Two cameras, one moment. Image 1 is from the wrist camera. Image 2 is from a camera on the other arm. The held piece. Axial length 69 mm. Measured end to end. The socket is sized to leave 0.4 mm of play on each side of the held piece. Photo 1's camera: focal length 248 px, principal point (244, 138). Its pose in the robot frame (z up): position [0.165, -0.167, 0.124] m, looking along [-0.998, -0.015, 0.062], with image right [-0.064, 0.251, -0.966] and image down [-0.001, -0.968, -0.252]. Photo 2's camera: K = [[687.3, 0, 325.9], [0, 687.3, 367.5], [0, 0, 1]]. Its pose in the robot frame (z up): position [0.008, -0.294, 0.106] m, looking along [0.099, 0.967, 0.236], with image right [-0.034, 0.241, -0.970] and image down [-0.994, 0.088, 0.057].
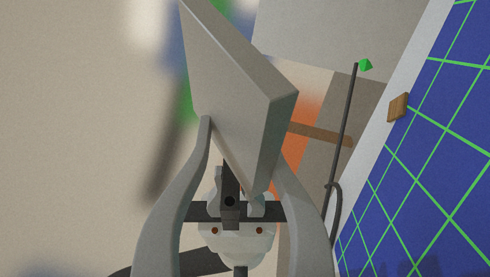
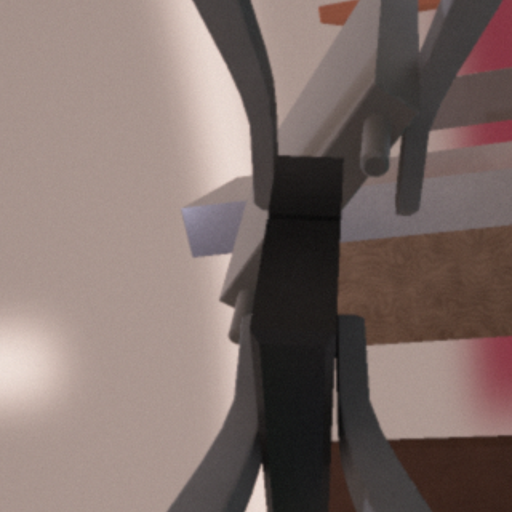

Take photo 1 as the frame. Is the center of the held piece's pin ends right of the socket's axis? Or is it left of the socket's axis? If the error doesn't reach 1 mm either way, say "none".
left
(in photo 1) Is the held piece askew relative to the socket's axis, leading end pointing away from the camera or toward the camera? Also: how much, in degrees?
toward, 1 deg
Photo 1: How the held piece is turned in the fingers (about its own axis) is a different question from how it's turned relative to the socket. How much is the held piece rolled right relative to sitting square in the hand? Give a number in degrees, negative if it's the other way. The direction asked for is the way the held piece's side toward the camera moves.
+31
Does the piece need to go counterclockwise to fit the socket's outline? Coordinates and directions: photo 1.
No
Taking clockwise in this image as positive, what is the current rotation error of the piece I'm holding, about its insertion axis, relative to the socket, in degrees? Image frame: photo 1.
-31°
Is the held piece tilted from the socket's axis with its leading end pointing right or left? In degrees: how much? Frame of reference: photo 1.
left, 3 deg
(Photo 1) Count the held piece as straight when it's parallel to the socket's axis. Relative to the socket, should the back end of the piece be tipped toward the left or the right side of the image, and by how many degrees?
Toward the left side, 3 degrees
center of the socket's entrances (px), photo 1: (231, 160)
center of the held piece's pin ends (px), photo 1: (226, 160)
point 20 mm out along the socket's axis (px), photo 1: (230, 139)
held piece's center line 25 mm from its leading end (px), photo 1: (227, 130)
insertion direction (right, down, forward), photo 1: [-0.02, 0.58, 0.81]
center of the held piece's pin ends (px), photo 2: (298, 263)
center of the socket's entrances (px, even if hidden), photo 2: (310, 298)
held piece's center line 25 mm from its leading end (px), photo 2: (312, 183)
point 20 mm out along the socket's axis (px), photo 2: (316, 225)
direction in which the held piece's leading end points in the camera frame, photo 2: [-0.08, 0.73, -0.68]
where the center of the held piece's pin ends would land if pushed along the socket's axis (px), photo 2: (296, 283)
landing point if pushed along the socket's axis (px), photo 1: (227, 165)
